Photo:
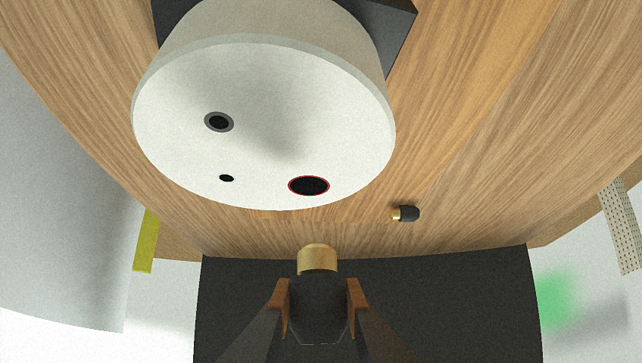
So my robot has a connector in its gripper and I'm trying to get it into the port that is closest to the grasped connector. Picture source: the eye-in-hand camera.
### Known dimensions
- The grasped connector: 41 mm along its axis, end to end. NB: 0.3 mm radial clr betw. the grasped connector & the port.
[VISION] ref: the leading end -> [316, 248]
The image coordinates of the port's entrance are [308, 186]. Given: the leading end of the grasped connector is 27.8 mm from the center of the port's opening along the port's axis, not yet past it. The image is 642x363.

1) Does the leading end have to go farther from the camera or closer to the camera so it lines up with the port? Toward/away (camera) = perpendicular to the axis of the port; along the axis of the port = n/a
Closer
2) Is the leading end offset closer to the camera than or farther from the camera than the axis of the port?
Farther
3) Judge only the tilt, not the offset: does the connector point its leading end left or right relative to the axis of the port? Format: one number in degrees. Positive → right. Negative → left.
-1
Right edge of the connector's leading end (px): [330, 248]
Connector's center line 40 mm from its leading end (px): [319, 342]
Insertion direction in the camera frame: [0.00, -0.86, 0.51]
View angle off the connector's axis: 70°
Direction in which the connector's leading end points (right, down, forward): [-0.03, -0.84, 0.55]
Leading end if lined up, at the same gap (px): [307, 245]
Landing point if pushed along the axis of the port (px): [316, 191]
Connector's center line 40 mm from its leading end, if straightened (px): [316, 342]
